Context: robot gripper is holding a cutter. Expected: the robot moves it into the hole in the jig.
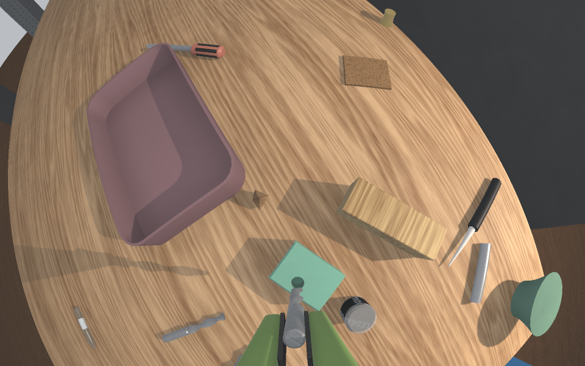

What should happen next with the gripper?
It's lined up and straight, so push it straight in.
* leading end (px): x=297, y=290
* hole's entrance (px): x=297, y=283
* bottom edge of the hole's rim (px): x=297, y=289
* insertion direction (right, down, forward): [0.03, 0.20, 0.98]
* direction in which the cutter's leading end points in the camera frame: [0.03, 0.20, 0.98]

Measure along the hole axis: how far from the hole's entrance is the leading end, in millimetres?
Can't tell exactly when looking along the axis: roughly 21 to 41 mm. A look from the side would help.
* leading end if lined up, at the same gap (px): x=297, y=290
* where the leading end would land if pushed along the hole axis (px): x=297, y=283
